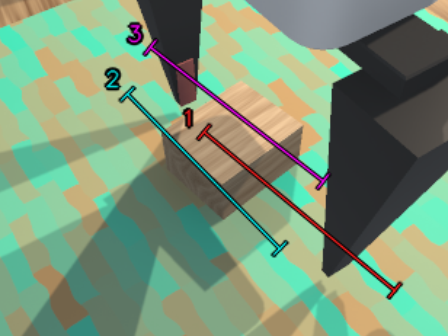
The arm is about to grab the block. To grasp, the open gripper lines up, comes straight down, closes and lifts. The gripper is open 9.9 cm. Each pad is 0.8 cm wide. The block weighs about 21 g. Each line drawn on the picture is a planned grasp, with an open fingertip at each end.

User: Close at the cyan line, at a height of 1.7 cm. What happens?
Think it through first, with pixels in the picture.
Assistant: Open fingertips: (127, 94) and (279, 248)
Way in: clear.
The fingers overlap it by 0.6 cm from their tips.
Width at the pads: 3.5 cm
Once gripped, the pads press on it head-on.
Weight: about 21 g
Center of mass: (232, 147), 2.0 cm horizontally from the middle of where it's gripped
The pads can hold that.
Answer: It's held firmly, and lifts cleanly.
